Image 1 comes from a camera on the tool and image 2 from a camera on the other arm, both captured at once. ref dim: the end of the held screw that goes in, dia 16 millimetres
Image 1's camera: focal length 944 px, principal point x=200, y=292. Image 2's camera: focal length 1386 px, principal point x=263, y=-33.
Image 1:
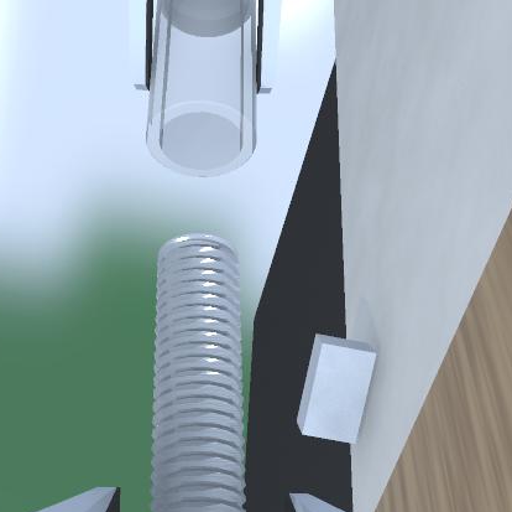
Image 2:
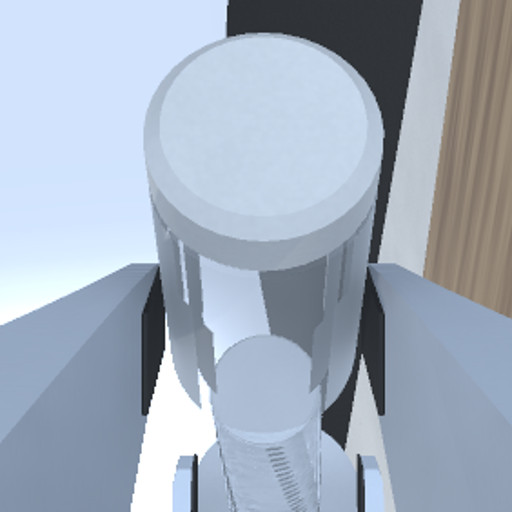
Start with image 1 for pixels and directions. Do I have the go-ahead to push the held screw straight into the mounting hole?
No. Shift the held screw 4 mm toward the camera. Then guide it straight in.
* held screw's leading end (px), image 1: x=198, y=255
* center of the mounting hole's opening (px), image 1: x=201, y=141
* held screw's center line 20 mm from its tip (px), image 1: x=198, y=346
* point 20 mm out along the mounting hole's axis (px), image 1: x=197, y=219
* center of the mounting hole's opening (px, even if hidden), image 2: x=263, y=342
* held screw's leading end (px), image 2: x=264, y=386
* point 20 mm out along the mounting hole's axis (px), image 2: x=263, y=401
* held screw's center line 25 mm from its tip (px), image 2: x=269, y=442
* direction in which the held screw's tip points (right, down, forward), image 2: [-0.03, -0.59, -0.81]
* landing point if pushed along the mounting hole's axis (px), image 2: x=265, y=311
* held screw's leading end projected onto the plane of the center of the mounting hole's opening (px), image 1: x=202, y=155
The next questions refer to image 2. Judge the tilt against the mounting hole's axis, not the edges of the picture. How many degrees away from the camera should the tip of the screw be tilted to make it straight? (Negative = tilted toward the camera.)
1.6°
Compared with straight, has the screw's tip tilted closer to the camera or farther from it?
Closer to the camera.
